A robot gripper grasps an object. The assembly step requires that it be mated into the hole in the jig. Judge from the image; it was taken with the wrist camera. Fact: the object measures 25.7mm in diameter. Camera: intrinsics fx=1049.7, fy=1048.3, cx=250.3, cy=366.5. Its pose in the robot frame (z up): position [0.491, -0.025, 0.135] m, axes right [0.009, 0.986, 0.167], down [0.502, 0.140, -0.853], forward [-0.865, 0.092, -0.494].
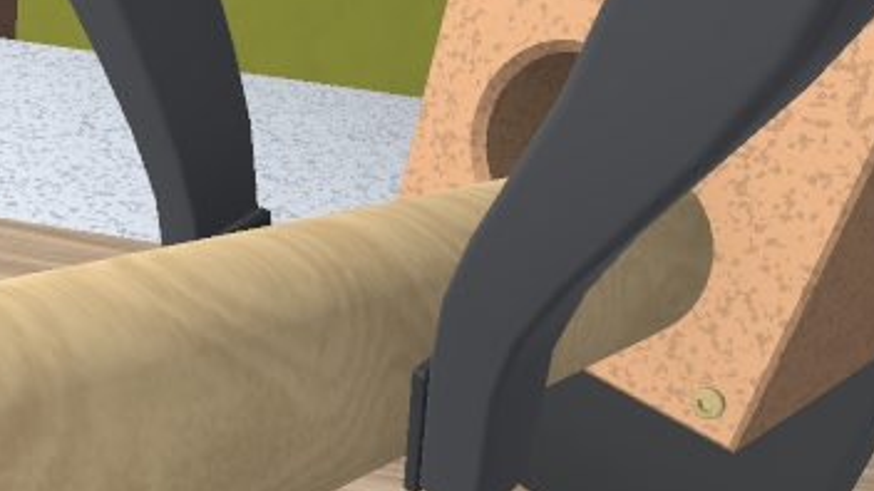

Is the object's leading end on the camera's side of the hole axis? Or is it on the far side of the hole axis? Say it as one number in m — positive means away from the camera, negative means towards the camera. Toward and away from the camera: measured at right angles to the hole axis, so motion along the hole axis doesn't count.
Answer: -0.0084
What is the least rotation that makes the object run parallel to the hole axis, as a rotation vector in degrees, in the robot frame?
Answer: [1, 1, -2]
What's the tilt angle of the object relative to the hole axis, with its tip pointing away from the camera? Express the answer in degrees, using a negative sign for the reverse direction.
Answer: +2.8
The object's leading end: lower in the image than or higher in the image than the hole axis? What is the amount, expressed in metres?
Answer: lower, 0.0163 m
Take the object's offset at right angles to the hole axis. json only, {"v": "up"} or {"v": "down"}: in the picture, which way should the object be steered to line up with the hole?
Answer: {"v": "up"}
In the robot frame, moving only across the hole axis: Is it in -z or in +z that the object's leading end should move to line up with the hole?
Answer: +z
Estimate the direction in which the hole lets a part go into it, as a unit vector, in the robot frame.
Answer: [-0.67, 0.74, 0.00]
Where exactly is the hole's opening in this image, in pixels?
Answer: x=556, y=147
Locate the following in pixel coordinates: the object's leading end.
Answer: x=620, y=248
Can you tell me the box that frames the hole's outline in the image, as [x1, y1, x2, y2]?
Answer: [479, 52, 643, 238]
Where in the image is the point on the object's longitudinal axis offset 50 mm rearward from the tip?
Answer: x=410, y=319
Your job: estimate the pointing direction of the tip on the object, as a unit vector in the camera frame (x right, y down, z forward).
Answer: [0.69, -0.23, 0.68]
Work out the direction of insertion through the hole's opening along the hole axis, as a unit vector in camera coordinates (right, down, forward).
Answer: [0.73, -0.23, 0.65]
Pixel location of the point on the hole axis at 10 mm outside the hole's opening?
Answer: x=518, y=154
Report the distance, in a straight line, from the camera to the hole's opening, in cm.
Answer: 16.4 cm
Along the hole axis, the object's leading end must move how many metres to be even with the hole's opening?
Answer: 0.0034 m
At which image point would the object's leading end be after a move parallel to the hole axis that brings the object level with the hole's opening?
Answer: x=632, y=244
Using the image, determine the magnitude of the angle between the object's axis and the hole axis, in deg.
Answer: 2.8 deg
